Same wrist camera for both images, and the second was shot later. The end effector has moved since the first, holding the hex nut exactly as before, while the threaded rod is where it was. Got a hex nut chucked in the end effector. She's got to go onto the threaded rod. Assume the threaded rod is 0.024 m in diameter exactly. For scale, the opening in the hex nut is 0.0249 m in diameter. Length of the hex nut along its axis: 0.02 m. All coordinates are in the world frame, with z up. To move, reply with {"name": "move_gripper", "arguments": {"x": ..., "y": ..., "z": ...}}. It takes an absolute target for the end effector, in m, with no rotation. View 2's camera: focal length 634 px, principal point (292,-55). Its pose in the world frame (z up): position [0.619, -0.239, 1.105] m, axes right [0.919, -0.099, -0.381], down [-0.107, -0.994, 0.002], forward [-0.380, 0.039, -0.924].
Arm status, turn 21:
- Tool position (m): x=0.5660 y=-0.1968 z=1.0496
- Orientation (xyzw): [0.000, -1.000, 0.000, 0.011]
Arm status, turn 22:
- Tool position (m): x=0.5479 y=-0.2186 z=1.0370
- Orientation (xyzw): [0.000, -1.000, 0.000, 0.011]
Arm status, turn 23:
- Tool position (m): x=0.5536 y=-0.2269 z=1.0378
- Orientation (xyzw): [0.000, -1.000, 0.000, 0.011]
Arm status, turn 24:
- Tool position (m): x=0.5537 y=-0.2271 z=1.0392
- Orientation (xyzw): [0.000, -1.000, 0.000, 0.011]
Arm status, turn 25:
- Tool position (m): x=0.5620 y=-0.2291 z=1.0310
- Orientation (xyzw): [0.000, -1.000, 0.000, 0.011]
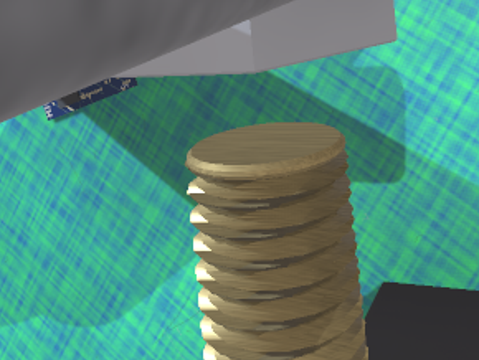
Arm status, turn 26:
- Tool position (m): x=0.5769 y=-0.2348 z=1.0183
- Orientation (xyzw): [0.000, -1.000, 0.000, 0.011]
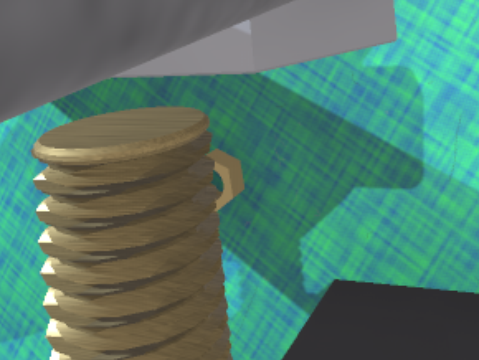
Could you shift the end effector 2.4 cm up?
{"name": "move_gripper", "arguments": {"x": 0.5769, "y": -0.2348, "z": 1.0423}}

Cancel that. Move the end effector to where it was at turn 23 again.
{"name": "move_gripper", "arguments": {"x": 0.5536, "y": -0.2269, "z": 1.0378}}
